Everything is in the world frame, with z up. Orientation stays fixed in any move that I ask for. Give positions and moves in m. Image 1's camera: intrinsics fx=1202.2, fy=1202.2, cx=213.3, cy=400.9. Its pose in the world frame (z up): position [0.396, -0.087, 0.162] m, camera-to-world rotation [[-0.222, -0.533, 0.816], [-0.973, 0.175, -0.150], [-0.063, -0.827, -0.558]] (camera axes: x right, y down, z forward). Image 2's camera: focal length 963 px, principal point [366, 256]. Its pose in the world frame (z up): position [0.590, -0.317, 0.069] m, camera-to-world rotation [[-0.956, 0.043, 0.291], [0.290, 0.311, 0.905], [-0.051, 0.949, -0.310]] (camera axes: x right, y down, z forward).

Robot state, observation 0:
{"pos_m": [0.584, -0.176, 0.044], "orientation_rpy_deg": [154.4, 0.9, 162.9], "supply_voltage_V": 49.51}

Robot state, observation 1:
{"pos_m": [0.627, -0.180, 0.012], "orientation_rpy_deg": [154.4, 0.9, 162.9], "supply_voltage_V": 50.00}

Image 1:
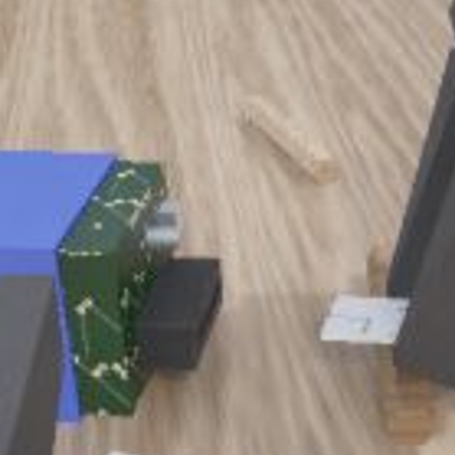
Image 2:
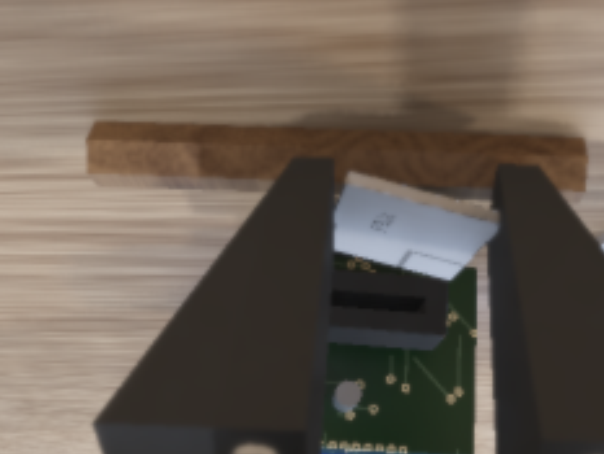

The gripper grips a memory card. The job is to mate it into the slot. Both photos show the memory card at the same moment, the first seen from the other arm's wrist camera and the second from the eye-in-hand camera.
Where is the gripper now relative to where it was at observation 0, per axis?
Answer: [0.043, -0.004, -0.032]
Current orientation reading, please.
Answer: [154.4, 0.9, 162.9]
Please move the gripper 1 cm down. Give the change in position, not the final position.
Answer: [0.000, 0.000, -0.010]
